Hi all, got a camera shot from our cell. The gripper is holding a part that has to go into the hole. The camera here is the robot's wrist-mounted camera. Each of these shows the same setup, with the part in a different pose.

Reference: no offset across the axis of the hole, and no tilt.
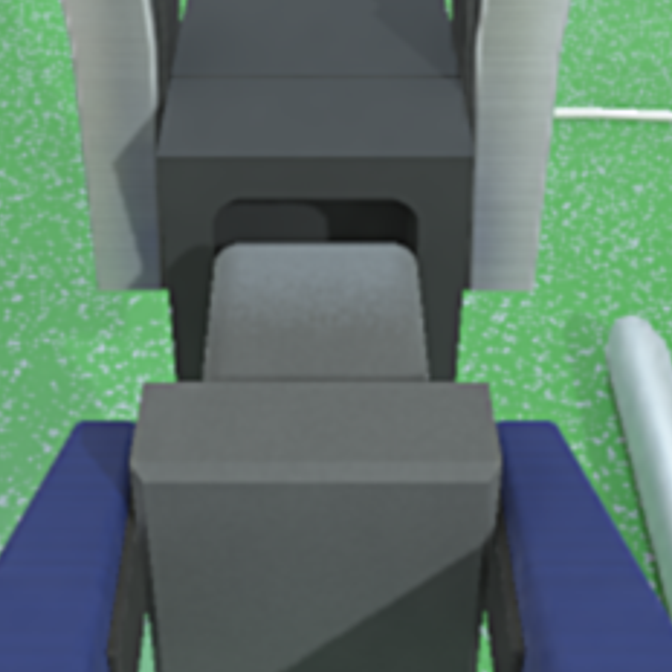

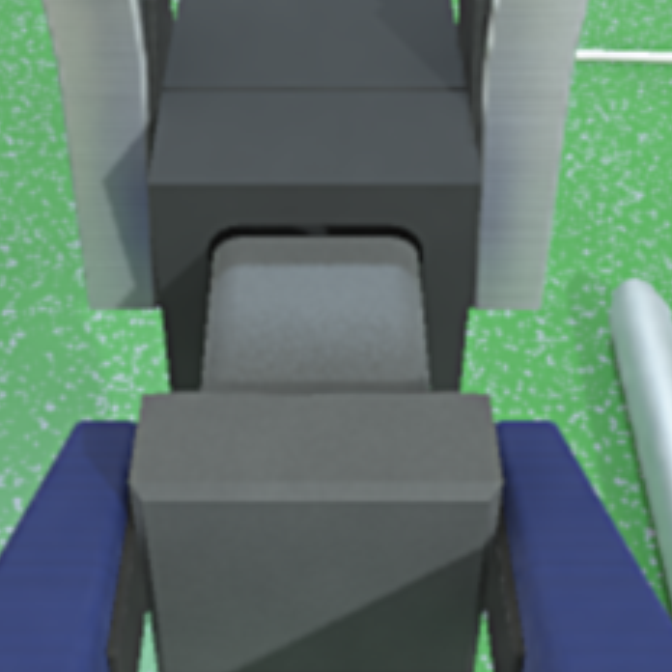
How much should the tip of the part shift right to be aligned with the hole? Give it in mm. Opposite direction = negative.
-0.1
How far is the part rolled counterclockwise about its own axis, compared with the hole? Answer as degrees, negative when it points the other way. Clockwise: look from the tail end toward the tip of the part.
0
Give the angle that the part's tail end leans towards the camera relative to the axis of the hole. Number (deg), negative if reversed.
0
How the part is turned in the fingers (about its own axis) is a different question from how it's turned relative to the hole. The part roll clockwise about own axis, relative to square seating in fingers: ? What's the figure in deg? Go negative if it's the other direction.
0
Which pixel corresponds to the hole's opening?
[315, 301]

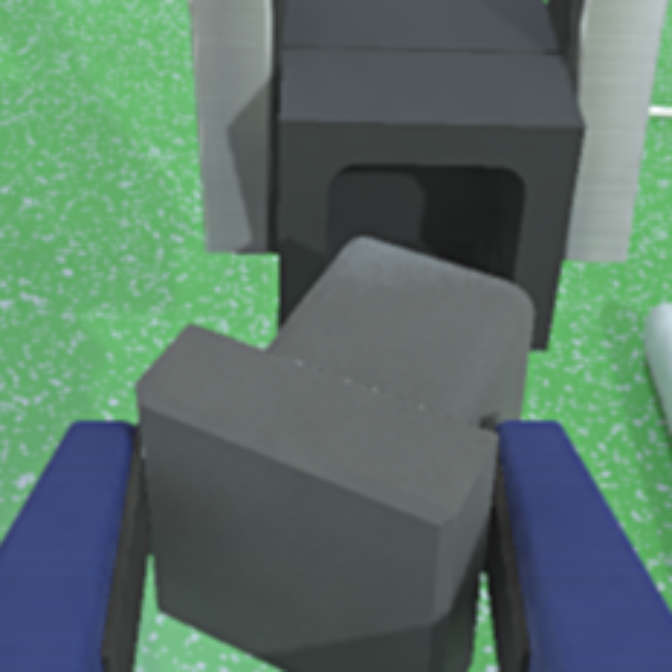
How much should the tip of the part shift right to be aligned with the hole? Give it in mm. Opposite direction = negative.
+0.1
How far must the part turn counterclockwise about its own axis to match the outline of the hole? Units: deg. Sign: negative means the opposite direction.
-2
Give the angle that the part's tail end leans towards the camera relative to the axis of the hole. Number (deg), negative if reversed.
+5
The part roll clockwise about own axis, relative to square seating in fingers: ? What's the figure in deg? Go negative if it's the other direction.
0
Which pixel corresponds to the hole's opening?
[422, 243]
